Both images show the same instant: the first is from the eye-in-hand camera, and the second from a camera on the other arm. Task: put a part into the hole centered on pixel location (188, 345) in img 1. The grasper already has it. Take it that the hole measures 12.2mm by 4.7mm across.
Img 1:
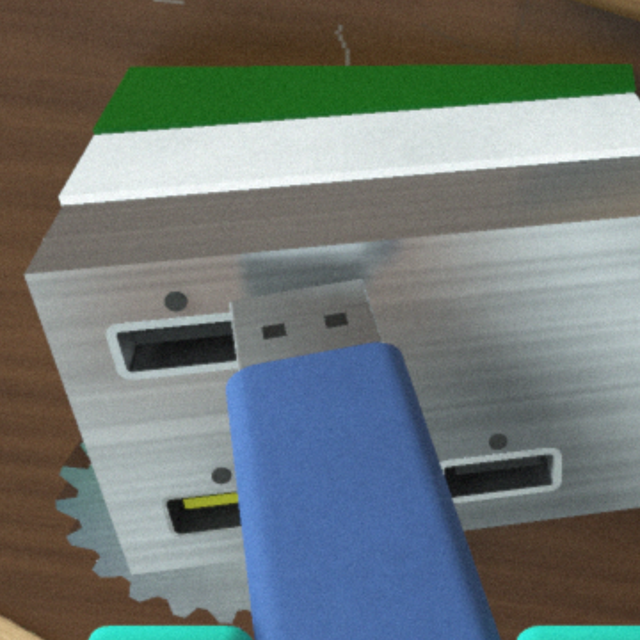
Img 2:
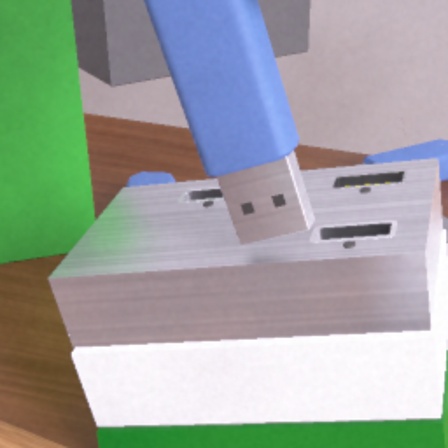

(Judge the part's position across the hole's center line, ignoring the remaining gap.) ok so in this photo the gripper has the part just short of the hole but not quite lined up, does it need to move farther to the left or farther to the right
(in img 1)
farther to the left

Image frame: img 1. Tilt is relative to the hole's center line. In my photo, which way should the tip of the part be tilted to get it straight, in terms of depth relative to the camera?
Away from the camera

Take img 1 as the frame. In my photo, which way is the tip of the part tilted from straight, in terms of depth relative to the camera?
Toward the camera

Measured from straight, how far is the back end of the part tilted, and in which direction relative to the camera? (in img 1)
2°, away from the camera

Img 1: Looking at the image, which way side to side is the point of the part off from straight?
Left

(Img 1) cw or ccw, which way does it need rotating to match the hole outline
ccw

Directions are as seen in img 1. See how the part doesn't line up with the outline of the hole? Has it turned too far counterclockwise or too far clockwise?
clockwise

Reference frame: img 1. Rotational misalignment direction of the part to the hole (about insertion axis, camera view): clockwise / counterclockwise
clockwise

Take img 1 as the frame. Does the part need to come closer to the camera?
No.

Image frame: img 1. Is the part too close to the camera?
Yes.

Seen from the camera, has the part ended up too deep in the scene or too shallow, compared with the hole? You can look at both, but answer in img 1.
Too shallow
